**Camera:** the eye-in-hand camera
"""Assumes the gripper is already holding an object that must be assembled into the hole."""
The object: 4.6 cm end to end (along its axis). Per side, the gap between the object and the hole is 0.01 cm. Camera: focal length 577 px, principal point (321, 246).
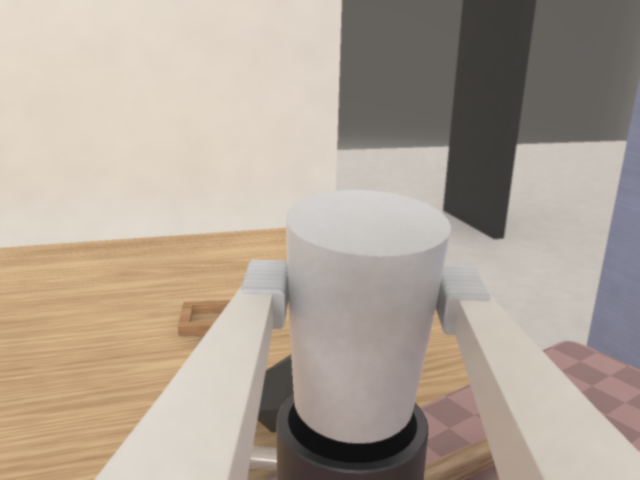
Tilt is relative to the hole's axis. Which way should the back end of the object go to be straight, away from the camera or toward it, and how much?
Away from the camera, 6.4 degrees.

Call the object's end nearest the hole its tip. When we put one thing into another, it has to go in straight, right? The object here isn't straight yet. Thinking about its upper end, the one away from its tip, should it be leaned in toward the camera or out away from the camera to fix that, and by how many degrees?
Out away from the camera, 6.4 degrees.

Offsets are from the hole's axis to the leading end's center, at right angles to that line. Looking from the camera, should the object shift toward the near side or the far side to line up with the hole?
Far side
